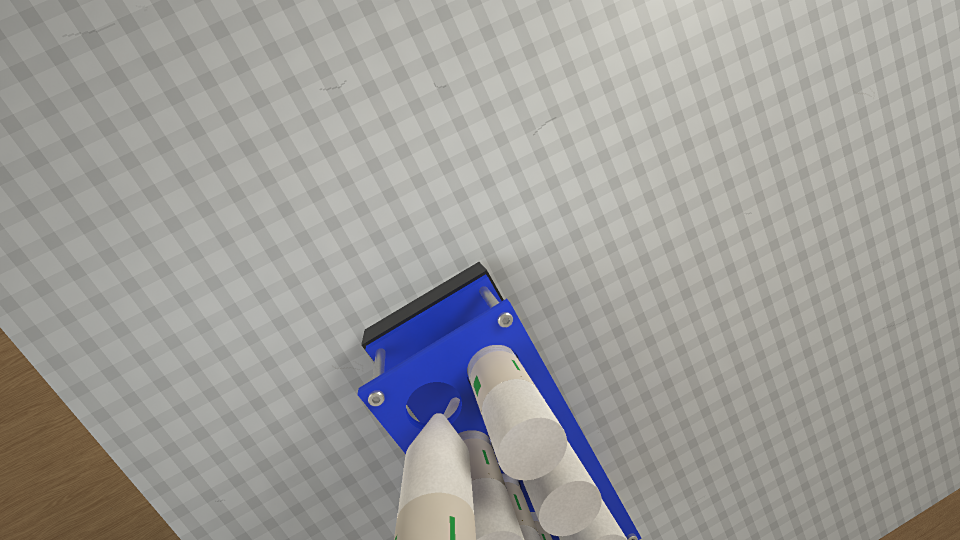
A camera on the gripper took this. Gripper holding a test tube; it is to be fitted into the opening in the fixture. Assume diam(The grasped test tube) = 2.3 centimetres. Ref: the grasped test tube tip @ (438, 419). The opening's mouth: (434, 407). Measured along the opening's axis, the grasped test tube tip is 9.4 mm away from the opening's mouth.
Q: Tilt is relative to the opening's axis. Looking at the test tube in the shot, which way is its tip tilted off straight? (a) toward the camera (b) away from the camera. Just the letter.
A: a

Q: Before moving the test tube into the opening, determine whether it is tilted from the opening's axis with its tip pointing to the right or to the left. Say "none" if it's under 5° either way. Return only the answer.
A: right

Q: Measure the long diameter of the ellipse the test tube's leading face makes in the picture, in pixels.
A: 14

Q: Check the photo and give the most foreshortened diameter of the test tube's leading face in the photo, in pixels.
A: 11

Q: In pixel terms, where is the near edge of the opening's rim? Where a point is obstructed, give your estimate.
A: (430, 382)

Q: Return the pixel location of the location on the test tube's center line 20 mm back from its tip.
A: (437, 456)

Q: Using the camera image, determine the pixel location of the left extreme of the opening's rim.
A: (406, 413)

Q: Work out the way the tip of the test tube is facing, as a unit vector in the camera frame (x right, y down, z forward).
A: [-0.09, -0.31, 0.95]

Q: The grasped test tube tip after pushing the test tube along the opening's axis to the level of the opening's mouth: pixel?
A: (436, 405)

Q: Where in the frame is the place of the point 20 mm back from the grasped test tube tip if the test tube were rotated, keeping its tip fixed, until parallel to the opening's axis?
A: (444, 453)

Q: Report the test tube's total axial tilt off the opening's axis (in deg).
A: 8
